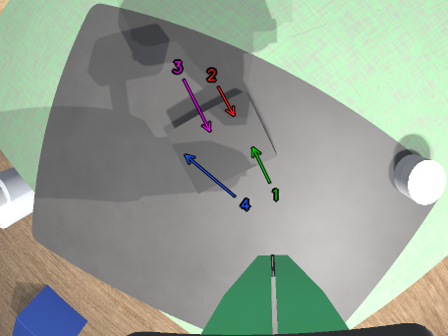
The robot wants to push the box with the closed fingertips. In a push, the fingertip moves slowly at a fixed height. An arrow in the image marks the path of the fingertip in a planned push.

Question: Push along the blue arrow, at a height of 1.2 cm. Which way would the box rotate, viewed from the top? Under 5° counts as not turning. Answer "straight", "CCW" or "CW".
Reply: CW
